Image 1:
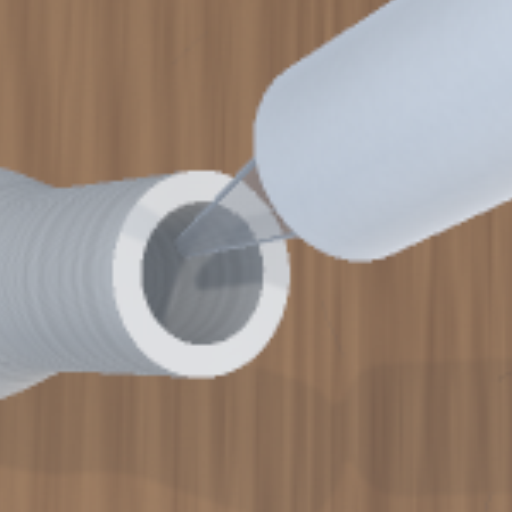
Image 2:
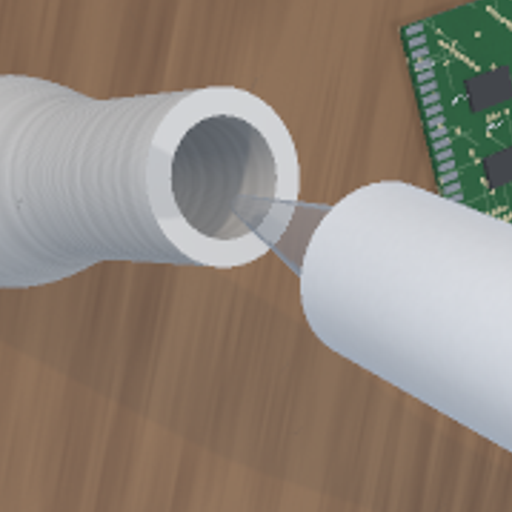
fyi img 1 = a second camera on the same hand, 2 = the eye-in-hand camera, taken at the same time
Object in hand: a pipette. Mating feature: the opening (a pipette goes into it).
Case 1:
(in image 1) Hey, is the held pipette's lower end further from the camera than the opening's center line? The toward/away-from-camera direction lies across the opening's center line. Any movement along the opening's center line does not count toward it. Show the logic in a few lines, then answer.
Image 1: tip at (186,245), opening at (203,272)
Image 2: tip at (239,204), opening at (224,177)
Let g be the gap along the axis, d the offset away from image 1's camera, and s the offset downward in image 1
s ≈ -2.3 mm
In image 1 it looks -1.3 mm out along the axis: 0.5 g + 0.86 d + 0.01 s = -1.3
In image 2 it looks 1.3 mm out along the axis: 0.5 g - 0.85 d + 0.15 s = 1.3
Solving: g = 0.4 mm, d = -1.7 mm
So: No
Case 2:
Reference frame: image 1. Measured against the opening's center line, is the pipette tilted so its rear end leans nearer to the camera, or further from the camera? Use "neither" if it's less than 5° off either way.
neither
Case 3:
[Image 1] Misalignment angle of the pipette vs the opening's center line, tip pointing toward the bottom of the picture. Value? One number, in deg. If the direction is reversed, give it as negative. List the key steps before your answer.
Tip at (186,245)
30 mm back along its center line: (385,135)
If it were straight, that would be at (400,231)
The difference has a component of 96.7 px toward the top of the picture
At about 14.4 px/mm, that's 96.7 / 14.4 = 6.7 mm
Its rear end leans asin(6.7 / 30) = 13° that way, so its tip points toward the bottom of the picture
So: +13
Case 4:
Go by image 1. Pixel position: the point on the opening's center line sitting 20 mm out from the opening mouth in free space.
(339,267)
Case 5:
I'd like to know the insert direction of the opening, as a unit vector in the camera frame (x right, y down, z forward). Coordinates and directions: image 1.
[-0.54, 0.16, 0.83]
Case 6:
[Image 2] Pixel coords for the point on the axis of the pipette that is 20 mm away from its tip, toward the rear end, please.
(348,257)
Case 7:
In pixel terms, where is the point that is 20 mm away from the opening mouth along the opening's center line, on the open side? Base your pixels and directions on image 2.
(341,175)
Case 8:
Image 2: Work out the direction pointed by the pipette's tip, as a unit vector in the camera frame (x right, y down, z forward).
[-0.51, -0.38, 0.77]
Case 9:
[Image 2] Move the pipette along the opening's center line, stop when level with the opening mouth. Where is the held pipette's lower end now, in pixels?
(237,204)
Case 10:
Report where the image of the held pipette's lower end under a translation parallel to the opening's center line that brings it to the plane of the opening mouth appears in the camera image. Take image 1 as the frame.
(184,245)
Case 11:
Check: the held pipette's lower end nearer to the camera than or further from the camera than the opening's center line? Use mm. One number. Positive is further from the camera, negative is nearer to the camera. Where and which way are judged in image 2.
+1.3
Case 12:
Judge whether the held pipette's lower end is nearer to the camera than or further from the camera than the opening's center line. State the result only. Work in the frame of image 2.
Further
